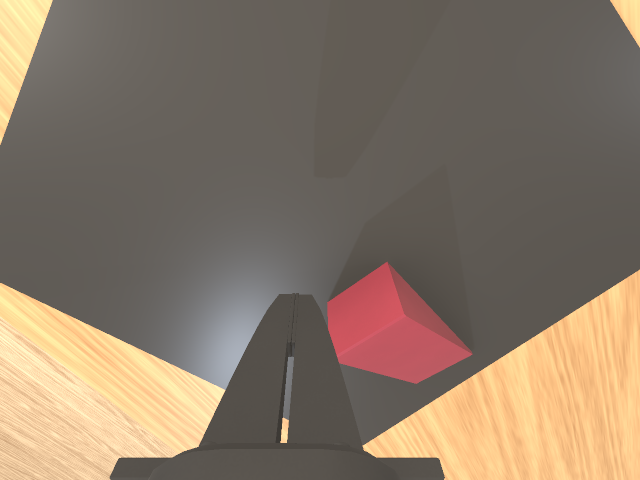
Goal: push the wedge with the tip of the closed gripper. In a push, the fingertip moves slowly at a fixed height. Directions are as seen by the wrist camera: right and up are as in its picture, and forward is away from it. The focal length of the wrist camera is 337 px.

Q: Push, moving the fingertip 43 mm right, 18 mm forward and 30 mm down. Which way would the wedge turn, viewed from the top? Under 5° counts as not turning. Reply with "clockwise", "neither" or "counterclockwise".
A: neither

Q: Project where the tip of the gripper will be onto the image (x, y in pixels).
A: [375, 348]

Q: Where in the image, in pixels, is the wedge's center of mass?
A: [394, 332]

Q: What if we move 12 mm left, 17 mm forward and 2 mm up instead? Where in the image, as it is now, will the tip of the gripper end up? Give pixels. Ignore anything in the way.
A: [277, 291]

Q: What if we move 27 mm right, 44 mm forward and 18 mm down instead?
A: [342, 316]

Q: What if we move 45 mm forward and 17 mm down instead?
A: [301, 313]

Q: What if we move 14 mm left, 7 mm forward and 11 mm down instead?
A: [270, 318]

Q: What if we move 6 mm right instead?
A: [307, 300]

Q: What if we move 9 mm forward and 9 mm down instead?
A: [297, 313]

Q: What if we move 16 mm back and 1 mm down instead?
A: [293, 308]
